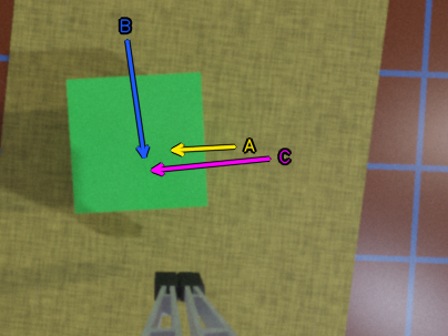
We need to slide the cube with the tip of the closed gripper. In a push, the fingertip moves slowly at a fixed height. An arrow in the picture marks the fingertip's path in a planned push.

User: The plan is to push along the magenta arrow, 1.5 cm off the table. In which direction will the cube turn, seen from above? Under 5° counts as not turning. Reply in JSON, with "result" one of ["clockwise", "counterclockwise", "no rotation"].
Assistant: {"result": "clockwise"}
